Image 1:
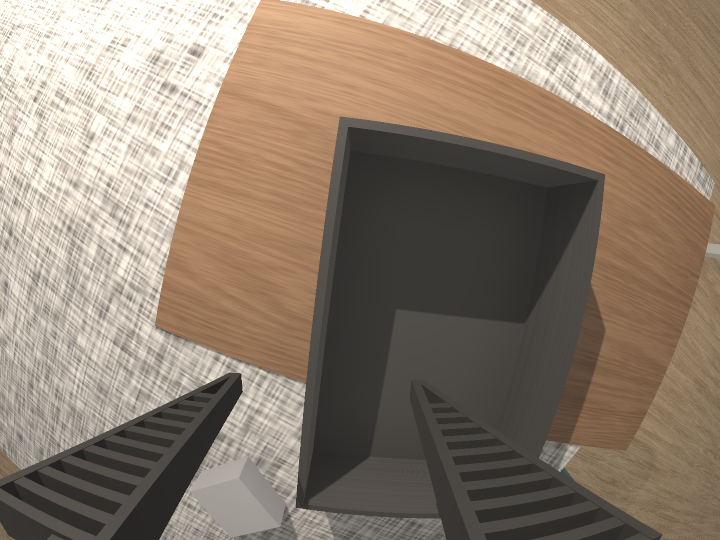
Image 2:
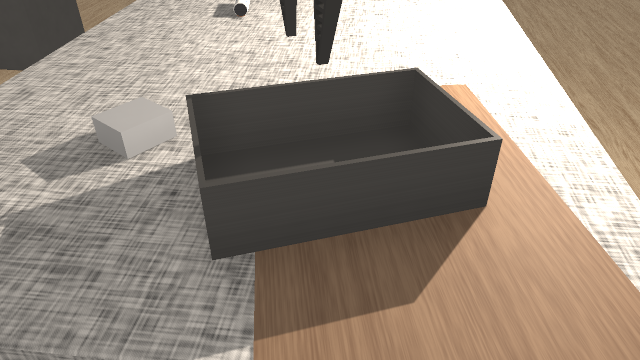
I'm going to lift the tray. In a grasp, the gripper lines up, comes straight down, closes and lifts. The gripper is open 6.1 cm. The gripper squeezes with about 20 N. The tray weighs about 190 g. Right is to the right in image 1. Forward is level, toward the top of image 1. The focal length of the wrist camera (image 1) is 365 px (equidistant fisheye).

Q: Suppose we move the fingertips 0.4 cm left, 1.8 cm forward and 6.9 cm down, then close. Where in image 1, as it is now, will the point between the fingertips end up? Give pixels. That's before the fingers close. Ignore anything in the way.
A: [327, 297]

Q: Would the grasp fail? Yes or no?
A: No

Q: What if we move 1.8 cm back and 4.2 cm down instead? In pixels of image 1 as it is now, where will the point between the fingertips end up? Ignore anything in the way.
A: [333, 383]

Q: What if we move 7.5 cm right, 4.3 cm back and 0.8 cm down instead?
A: [500, 457]

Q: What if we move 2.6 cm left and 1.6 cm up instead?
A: [242, 406]

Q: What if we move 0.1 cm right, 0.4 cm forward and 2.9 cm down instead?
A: [332, 349]
